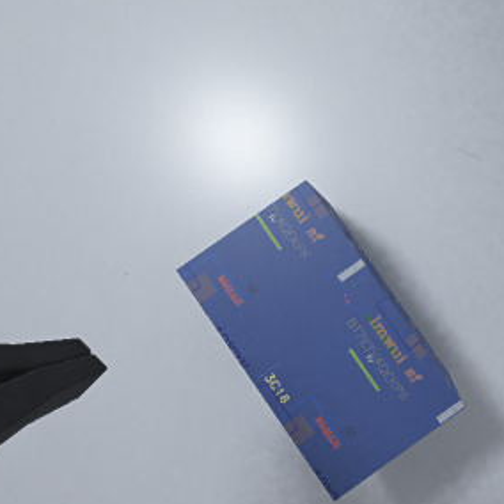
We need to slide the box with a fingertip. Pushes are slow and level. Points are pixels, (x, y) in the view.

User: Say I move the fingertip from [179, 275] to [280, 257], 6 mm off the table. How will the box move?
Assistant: It slides, and turns clockwise by about 25° (seen from above).
